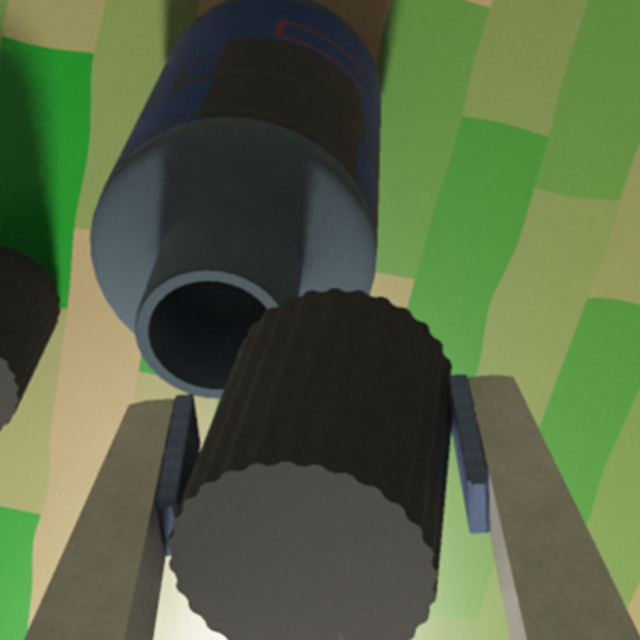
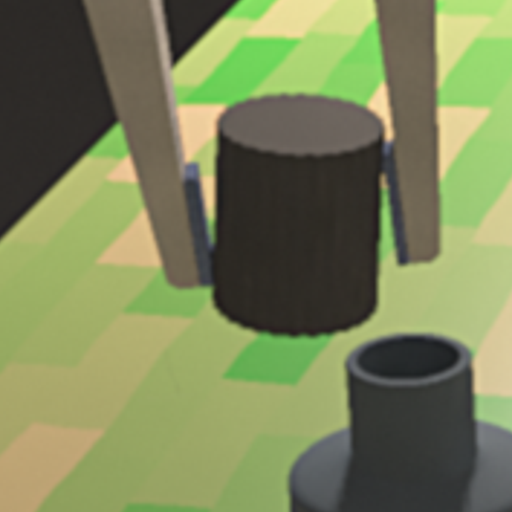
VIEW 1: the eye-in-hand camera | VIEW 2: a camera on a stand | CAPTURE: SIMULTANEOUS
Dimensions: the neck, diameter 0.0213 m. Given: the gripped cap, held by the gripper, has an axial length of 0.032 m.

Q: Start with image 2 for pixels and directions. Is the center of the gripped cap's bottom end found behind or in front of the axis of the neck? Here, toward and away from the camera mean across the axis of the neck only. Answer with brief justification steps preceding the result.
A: Image 2: leading end at (294,302), neck at (408,357)
Image 1: leading end at (344,382), neck at (213,336)
Let g be the gap along the axis, d the offset away from image 2's camera, and s the offset to the right in image 2
s ≈ -18.1 mm
In image 2 it looks 10.1 mm out along the axis: 0.91 g + 0.42 d + 0.01 s = 10.1
In image 1 it looks 1.8 mm out along the axis: 0.58 g + 0.76 d + 0.29 s = 1.8
Solving: g = 10.8 mm, d = 1.0 mm
So: behind
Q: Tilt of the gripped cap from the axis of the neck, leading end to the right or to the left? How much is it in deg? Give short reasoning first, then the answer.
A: Leading end at (294,302)
30 mm back along its center line: (300,133)
If it were straight, that would be at (281,132)
The difference has a component of 18.4 px to the right
At about 6.19 px/mm, that's 18.4 / 6.19 = 3.0 mm
Its back end leans asin(3.0 / 30) = 6° that way, so its leading end points to the left
So: left, 6 degrees
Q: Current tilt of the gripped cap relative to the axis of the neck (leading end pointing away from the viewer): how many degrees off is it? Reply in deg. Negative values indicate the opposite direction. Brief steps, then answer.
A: If it were straight, the gripped cap would be seen about 66° from end-on
It's seen about 65° from end-on
Its back end leans 66 - 65 = 1° toward the viewer, so its leading end points away from the viewer
So: 1
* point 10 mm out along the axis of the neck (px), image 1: (201,381)
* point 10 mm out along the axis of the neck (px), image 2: (404,302)
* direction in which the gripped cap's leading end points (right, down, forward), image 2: [-0.02, 0.94, 0.33]
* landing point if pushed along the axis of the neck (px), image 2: (299,362)
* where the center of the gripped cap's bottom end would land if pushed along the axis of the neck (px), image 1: (348,333)
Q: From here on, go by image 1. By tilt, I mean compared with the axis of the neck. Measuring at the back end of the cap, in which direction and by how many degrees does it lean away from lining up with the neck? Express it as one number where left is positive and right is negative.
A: +6°
